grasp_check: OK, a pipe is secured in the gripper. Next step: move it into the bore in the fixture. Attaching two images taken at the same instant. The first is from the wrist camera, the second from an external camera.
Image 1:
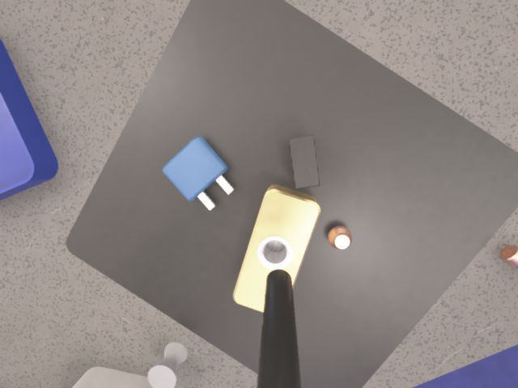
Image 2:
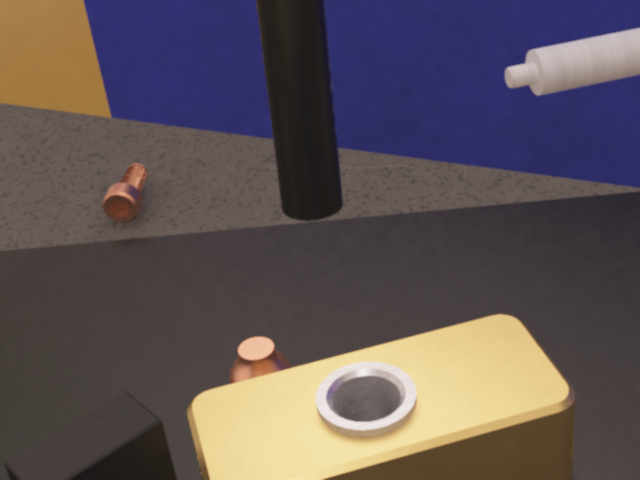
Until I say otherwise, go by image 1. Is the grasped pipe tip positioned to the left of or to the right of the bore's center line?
Right

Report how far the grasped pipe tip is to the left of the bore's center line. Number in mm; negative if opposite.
-4.6

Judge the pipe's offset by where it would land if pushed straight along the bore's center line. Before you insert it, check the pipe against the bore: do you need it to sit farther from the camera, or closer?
Farther

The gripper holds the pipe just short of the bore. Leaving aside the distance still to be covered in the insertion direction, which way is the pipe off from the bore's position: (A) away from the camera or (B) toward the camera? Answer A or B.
B

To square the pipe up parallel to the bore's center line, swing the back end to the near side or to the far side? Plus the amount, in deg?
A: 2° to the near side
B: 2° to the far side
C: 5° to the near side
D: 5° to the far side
A

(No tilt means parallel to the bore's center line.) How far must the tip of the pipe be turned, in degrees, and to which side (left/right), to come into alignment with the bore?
2 degrees, right

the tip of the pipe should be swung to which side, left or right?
right

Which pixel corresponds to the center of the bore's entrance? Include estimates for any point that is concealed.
(274, 253)

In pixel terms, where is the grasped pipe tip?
(279, 280)

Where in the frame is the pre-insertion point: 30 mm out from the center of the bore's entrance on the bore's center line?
(272, 268)

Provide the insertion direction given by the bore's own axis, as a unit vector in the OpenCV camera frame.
[0.10, -0.16, 0.98]

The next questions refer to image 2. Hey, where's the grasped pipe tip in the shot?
(312, 205)

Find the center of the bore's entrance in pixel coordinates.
(365, 394)

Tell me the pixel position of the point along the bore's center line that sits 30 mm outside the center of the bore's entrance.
(356, 306)

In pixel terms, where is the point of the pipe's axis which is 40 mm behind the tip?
(295, 48)

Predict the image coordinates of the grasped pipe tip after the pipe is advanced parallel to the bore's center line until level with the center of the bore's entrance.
(336, 394)

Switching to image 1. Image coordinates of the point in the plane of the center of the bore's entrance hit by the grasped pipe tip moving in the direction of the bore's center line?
(281, 246)
